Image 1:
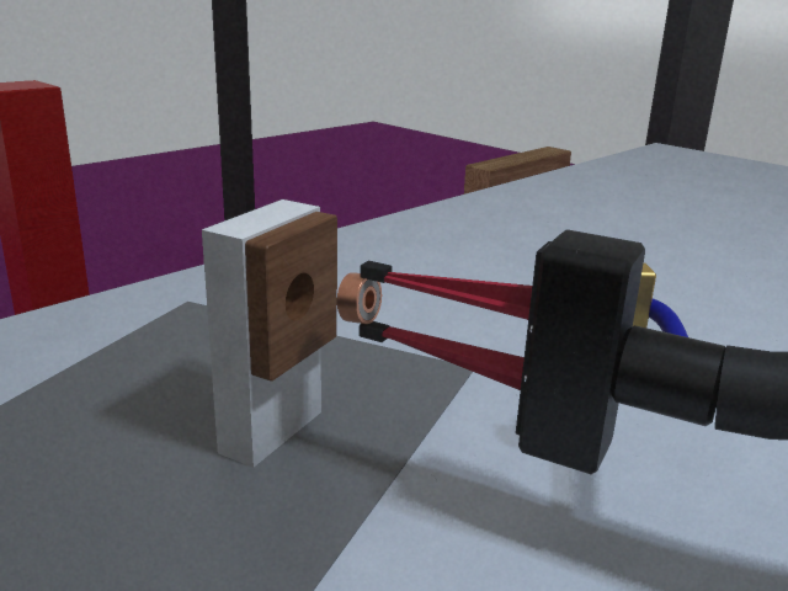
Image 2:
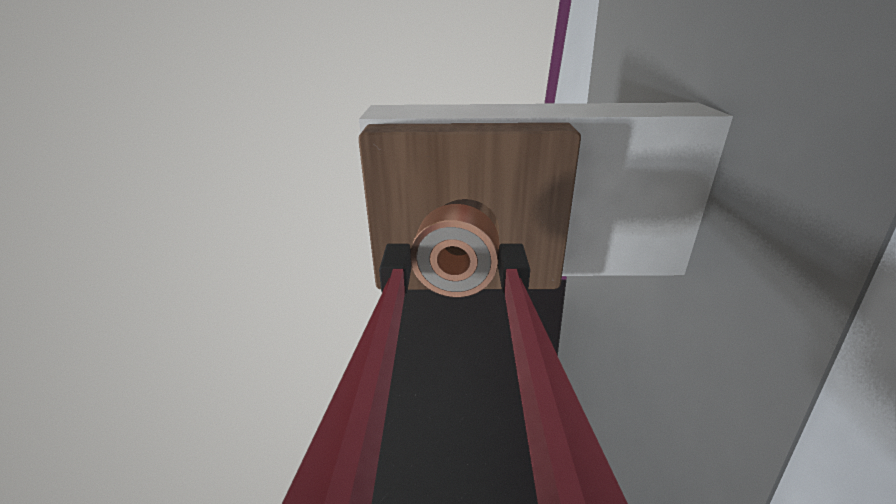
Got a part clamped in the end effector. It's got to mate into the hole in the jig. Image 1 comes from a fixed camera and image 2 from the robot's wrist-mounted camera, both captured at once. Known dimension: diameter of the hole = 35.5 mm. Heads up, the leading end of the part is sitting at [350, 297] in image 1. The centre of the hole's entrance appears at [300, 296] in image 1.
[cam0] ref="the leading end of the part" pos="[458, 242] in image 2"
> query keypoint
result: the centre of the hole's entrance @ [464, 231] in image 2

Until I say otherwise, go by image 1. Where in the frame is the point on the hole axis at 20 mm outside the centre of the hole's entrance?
[323, 302]

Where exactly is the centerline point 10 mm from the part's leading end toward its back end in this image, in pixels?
[362, 298]

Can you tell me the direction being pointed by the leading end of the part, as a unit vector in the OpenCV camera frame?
[-0.87, -0.10, 0.47]

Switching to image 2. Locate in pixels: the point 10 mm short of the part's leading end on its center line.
[455, 253]

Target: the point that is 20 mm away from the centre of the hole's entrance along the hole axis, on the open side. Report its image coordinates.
[465, 250]

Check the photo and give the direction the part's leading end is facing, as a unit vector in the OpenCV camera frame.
[0.12, -0.49, 0.86]

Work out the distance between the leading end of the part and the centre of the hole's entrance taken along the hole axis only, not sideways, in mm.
35

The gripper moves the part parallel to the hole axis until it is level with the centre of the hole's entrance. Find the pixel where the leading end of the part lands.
[457, 208]

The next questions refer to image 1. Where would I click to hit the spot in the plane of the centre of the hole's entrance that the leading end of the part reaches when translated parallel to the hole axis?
[309, 286]

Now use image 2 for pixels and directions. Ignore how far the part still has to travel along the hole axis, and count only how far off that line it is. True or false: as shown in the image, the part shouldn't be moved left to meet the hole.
True

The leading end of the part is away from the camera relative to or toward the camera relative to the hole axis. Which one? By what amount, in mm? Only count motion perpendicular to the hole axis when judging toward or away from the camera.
13 mm toward

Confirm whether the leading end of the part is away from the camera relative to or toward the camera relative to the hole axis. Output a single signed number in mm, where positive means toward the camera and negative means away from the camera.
+13
